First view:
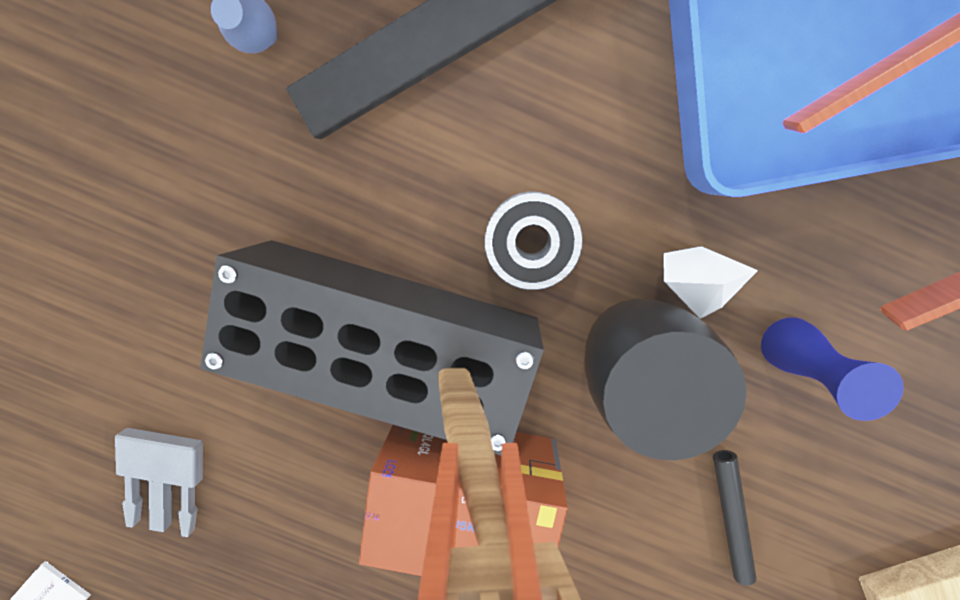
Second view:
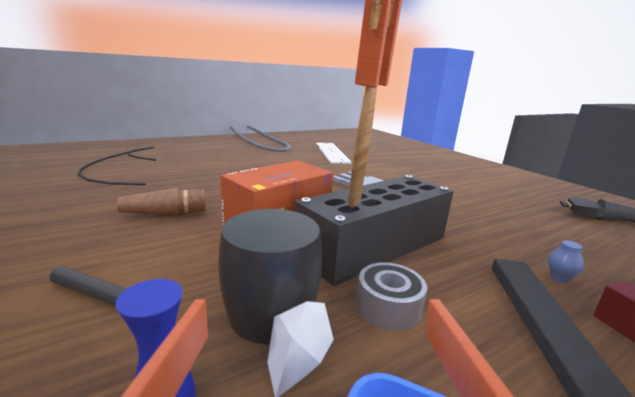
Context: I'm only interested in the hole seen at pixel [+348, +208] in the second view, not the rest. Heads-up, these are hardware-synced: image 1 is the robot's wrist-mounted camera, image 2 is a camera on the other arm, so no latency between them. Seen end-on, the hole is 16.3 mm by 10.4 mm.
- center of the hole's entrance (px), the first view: (472, 372)
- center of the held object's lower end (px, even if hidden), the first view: (453, 373)
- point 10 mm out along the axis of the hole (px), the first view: (470, 383)
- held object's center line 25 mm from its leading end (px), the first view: (458, 393)
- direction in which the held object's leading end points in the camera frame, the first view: [-0.12, -0.11, 0.99]
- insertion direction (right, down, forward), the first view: [0.06, -0.24, 0.97]
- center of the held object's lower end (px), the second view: (353, 204)
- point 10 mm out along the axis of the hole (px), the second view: (350, 194)
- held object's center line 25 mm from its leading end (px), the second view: (358, 172)
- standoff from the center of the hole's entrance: 0.8 mm
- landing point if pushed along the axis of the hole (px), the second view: (353, 205)
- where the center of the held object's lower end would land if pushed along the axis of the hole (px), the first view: (453, 372)

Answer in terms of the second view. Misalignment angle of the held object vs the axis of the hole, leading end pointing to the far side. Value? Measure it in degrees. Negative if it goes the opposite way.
12

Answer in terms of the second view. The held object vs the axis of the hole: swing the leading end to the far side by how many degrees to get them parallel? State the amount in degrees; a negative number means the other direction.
-12

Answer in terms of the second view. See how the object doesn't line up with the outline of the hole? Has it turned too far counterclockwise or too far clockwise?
counterclockwise

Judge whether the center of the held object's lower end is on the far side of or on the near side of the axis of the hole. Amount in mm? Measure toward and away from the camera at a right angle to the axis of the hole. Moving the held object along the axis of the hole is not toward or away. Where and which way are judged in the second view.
6.2 mm to the far side

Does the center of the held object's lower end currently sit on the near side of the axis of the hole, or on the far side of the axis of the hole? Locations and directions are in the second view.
far side

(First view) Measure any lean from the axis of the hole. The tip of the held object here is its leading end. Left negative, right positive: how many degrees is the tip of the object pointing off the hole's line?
-8°

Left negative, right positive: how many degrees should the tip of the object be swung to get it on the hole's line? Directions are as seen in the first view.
8°
